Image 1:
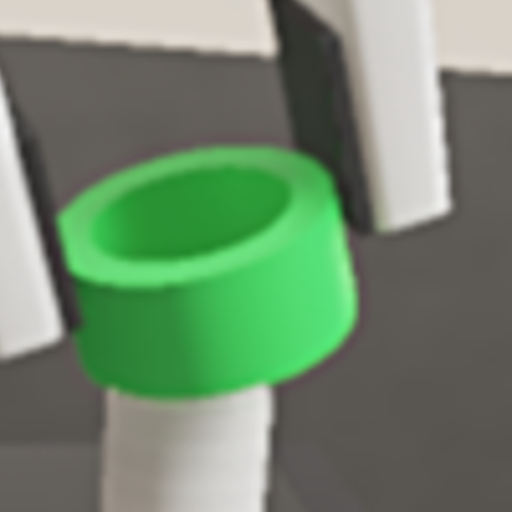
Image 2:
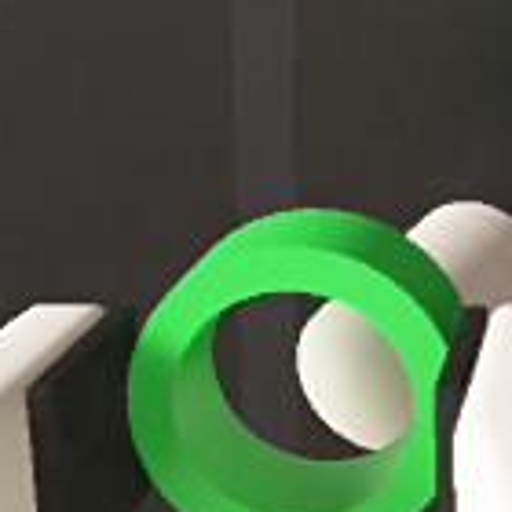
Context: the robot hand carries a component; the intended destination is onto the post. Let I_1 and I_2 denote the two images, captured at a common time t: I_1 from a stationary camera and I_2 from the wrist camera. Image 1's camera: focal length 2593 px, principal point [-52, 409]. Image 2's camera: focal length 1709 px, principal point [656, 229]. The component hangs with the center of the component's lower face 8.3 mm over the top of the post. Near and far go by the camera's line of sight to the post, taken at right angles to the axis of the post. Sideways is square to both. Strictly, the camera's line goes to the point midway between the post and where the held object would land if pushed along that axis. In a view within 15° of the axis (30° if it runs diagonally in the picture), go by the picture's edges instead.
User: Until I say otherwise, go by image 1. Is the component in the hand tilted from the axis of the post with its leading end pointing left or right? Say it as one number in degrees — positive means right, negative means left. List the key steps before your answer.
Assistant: Leading end at [215, 329]
10 mm back along its center line: [197, 245]
If it were straight, that would be at [222, 235]
The difference has a component of 24.4 px left
At about 9.84 px/mm, that's 24.4 / 9.84 = 2.5 mm
Its back end leans asin(2.5 / 10) = 14° that way, so its leading end points right
So: 14
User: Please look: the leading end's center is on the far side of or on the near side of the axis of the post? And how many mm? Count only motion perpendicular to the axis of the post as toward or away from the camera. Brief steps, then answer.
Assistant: Image 1: leading end at [215, 329], post at [189, 389]
Image 2: leading end at [323, 356], post at [374, 377]
Let g be the gap along the axis, d the offset away from image 1's camera, and s the offset to the right in image 1
s ≈ 2.4 mm
In image 1 it looks 6.3 mm out along the axis: 0.96 g + 0.28 d = 6.3
In image 2 it looks 1.9 mm out along the axis: 0.63 g + 0.7 d + 0.33 s = 1.9
Solving: g = 8.3 mm, d = -5.9 mm
So: near side, 5.9 mm
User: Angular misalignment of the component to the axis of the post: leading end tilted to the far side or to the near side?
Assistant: far side
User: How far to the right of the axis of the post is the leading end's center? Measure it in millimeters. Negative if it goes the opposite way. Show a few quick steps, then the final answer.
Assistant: Leading end at [215, 329], post at [189, 389]
Gap along the axis ≈ 8.3 mm
Pushed straight on, it lands at [210, 406]
Its miss has a component of 22.5 px right
Scale that way ≈ 9.51 px/mm
Offset = 22.5 / 9.51 = 2.4 mm
So: 2.4
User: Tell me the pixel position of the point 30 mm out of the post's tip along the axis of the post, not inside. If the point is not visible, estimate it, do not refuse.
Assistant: [207, 111]
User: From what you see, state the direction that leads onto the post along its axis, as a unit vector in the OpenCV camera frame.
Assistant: [-0.04, 0.96, 0.29]
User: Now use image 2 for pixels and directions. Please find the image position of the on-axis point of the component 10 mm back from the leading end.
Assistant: [302, 392]
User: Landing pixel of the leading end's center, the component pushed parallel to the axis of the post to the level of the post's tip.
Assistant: [364, 319]
